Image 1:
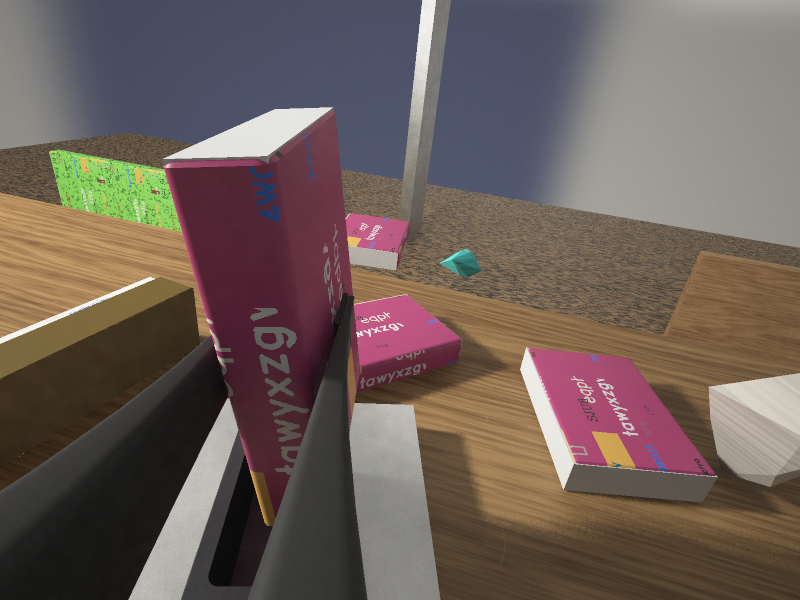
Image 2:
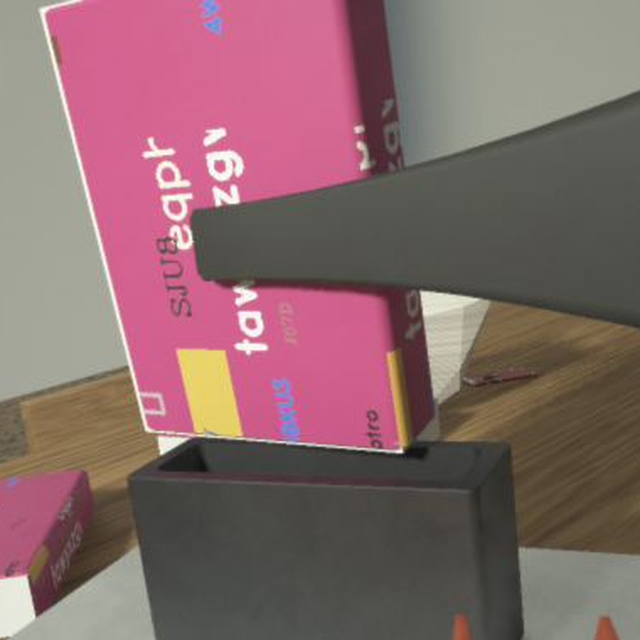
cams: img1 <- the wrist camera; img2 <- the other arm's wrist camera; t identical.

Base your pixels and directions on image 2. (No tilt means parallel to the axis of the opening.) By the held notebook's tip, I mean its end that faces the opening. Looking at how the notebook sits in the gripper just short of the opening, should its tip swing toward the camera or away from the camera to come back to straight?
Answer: Its tip should swing 8° toward the camera.
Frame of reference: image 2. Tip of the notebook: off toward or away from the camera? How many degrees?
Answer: Away, 8°
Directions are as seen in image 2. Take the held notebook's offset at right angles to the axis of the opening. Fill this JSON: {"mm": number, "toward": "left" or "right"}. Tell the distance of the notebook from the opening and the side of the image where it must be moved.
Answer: {"mm": 5.8, "toward": "right"}
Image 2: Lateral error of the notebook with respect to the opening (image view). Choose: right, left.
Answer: Left
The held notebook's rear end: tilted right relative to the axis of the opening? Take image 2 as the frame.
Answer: no
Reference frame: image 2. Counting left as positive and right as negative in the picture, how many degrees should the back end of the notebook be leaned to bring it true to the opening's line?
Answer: -3°
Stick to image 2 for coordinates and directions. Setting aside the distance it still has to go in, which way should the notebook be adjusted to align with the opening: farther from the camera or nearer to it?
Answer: Nearer
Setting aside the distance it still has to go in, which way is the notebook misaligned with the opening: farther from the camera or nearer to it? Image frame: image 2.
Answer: Farther
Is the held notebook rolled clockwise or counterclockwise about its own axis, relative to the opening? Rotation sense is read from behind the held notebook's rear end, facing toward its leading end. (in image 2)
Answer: clockwise
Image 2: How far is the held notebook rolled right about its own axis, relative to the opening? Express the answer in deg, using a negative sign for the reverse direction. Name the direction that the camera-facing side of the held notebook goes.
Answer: -6
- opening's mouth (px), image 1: (273, 469)
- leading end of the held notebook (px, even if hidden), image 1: (321, 432)
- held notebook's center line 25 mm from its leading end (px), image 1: (312, 379)
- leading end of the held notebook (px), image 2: (284, 425)
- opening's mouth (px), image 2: (312, 459)
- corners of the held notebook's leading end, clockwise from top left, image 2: (147, 431), (188, 402), (436, 417), (405, 453)
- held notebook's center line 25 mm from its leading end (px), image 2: (267, 334)
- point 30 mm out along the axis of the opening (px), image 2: (296, 337)
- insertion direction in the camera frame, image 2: [0.13, 0.96, 0.24]
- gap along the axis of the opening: 3.9 mm
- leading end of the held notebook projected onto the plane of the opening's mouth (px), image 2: (286, 439)
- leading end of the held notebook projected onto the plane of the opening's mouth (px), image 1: (321, 440)
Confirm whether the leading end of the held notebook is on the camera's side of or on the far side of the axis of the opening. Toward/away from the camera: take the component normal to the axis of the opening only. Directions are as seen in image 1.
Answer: far side
